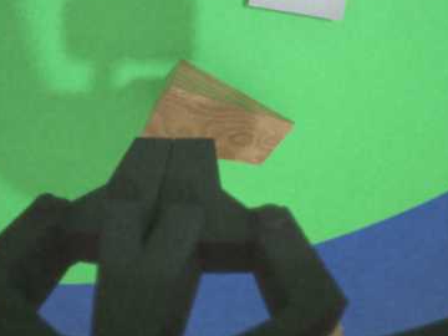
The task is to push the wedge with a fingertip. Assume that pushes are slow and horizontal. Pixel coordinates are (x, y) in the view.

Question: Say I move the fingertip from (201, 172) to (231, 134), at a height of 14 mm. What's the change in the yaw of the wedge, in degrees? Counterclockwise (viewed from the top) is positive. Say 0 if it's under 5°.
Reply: 30
